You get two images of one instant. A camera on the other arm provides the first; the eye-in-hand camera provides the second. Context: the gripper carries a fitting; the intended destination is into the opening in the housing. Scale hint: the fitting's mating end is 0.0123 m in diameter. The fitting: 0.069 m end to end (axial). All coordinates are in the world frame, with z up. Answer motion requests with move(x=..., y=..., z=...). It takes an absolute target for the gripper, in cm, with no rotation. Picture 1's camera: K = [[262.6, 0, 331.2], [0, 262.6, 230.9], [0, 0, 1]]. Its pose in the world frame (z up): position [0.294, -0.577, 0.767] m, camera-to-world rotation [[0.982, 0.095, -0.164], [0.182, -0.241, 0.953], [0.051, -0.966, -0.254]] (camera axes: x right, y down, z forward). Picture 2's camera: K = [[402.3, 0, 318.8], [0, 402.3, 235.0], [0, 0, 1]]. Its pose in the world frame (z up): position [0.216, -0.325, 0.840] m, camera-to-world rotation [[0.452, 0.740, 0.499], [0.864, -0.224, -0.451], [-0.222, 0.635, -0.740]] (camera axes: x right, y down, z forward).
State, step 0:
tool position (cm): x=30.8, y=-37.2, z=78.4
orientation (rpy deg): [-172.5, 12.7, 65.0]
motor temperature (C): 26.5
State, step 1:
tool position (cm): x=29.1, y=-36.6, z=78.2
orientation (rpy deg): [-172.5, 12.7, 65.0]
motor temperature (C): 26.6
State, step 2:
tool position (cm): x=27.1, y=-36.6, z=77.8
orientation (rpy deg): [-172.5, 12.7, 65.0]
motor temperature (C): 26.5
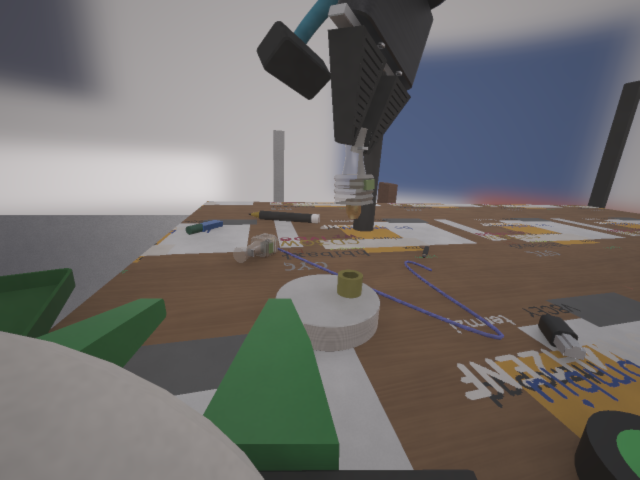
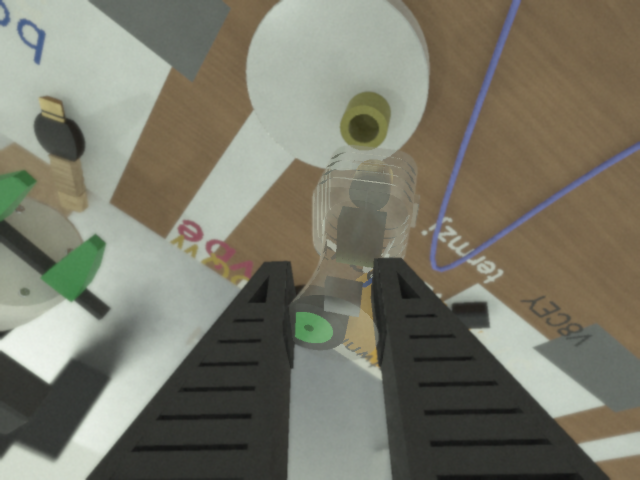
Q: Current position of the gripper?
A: x=27.1, y=-36.6, z=77.8

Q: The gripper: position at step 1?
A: x=29.1, y=-36.6, z=78.2

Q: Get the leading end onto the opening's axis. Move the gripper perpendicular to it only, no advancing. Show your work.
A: Now at x=27.1, y=-36.6, z=77.8
Move by x=0.2, y=-1.2, z=0.0
x: 27.1 + 0.2 = 27.3
y: -36.6 - 1.2 = -37.8
z: 77.8 + 0.0 = 77.8
So: move(x=27.3, y=-37.8, z=77.8)
